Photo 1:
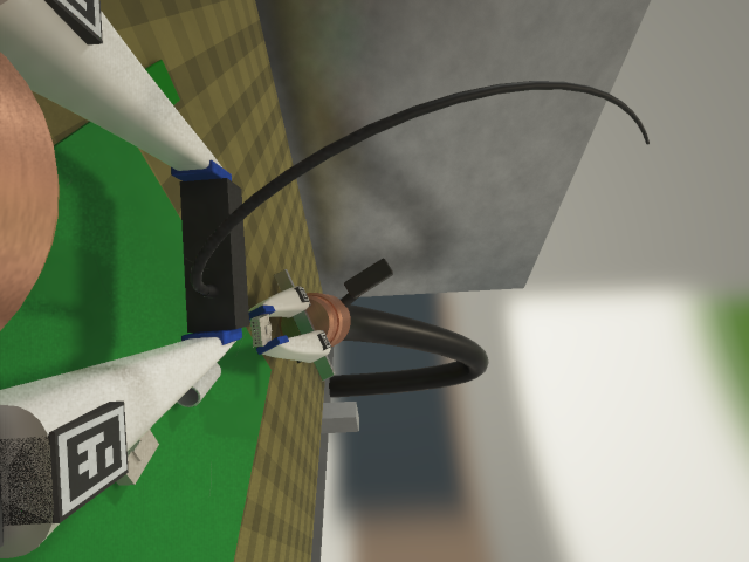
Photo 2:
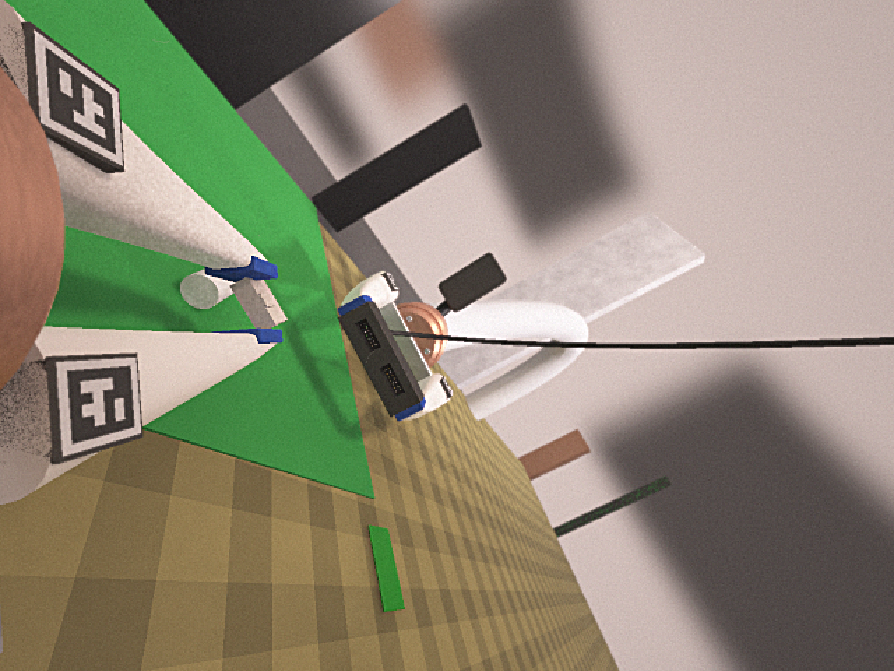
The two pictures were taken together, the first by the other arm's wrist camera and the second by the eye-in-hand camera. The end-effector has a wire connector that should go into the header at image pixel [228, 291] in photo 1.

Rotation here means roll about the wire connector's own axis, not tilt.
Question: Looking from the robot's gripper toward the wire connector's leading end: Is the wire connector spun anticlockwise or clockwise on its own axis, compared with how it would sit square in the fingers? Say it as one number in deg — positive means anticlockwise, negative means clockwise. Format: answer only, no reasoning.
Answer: 23
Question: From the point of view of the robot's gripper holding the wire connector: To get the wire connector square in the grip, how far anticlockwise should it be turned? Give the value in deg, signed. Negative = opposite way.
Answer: -23
